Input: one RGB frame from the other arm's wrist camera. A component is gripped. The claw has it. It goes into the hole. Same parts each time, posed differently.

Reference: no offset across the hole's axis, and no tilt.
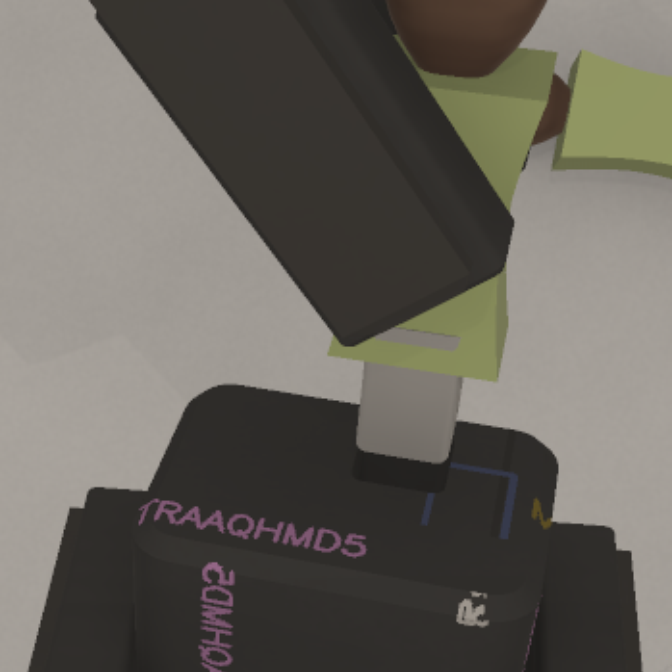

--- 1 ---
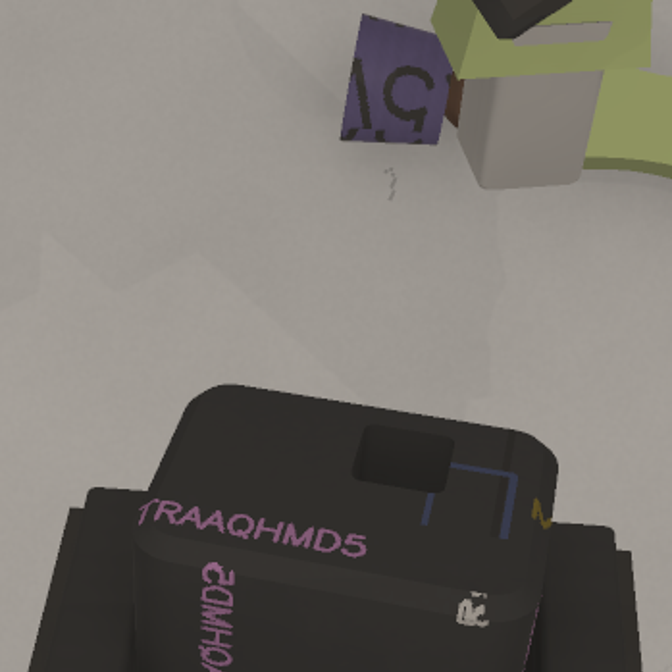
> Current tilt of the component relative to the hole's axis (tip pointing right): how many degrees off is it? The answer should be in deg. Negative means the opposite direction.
-1
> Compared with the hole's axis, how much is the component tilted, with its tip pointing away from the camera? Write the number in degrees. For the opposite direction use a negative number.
5
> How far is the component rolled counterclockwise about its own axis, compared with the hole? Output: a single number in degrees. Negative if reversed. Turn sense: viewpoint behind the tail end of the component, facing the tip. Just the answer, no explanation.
22
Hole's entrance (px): [403, 457]
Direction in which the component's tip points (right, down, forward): [0.00, 0.67, 0.74]
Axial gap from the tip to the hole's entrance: 24.2 mm

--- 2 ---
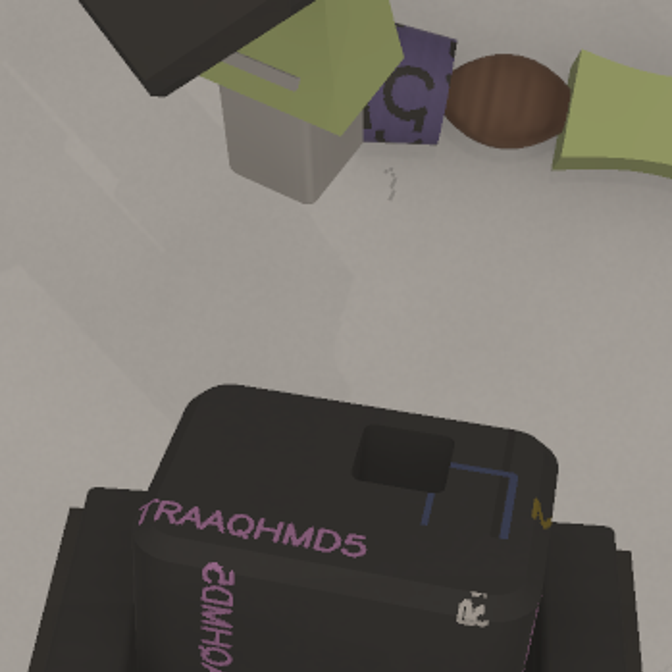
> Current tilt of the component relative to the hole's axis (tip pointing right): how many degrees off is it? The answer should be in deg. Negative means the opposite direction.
4
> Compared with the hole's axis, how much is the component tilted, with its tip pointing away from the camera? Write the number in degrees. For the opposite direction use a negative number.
20
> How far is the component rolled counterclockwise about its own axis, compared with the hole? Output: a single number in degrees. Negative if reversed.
-21
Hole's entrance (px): [403, 457]
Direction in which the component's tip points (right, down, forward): [0.11, 0.46, 0.88]
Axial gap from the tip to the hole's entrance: 23.8 mm

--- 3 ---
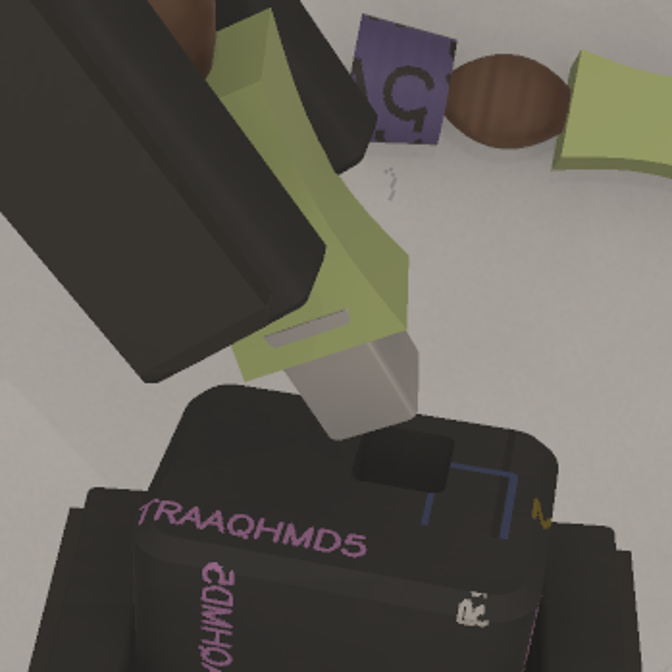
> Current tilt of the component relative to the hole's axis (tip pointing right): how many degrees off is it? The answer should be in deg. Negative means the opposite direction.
28
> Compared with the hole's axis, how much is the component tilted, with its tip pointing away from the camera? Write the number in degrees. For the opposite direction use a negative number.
12
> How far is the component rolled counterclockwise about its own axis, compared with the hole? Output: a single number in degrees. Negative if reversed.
6
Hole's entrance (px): [403, 457]
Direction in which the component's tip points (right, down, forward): [0.49, 0.57, 0.66]
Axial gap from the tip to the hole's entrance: 7.6 mm

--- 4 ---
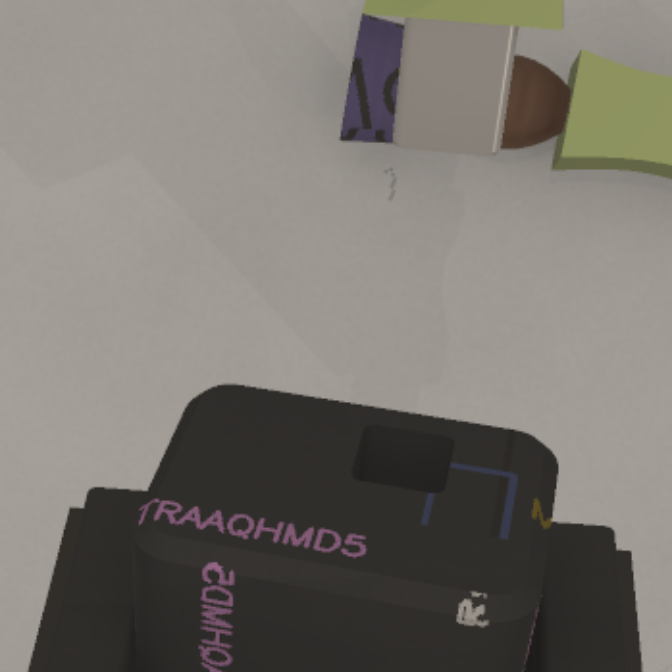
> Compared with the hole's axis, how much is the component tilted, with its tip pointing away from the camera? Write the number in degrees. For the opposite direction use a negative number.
-6
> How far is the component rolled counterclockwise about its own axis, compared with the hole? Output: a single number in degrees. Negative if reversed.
3
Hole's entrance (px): [403, 457]
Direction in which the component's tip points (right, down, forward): [-0.02, 0.80, 0.60]
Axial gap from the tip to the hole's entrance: 25.9 mm

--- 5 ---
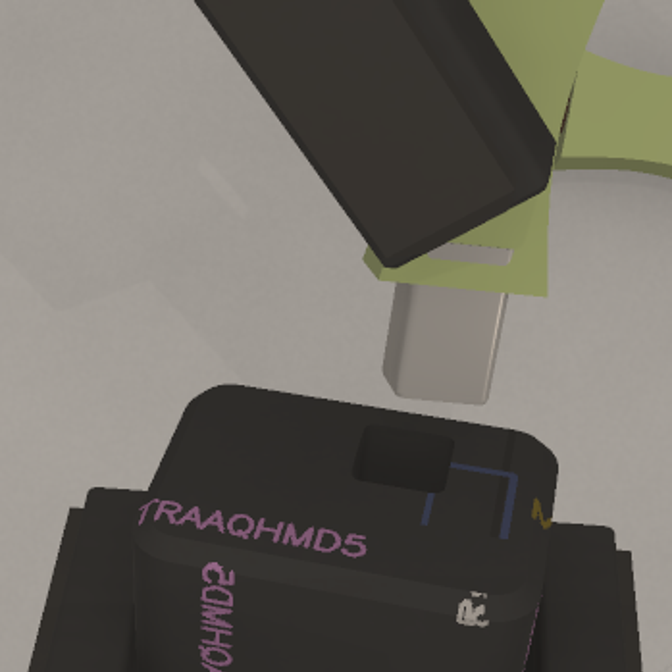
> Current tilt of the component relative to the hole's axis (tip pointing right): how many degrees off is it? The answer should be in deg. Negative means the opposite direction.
-2
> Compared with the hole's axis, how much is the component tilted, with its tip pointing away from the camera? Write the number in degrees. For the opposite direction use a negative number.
-21
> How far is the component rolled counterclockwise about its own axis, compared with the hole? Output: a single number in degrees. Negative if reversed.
17
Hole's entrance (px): [403, 457]
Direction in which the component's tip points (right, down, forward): [-0.11, 0.92, 0.38]
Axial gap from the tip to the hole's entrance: 6.8 mm

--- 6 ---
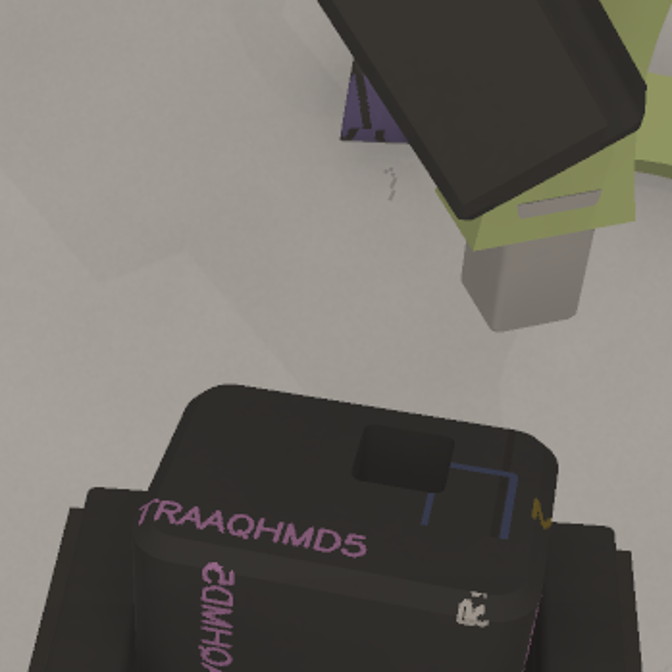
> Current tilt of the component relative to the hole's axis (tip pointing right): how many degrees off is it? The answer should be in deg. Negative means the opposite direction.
0
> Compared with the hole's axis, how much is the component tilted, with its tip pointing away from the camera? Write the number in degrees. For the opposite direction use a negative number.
6
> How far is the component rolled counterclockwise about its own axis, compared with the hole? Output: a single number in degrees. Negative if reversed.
30
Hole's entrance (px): [403, 457]
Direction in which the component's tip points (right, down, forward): [0.02, 0.65, 0.76]
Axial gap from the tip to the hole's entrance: 10.8 mm
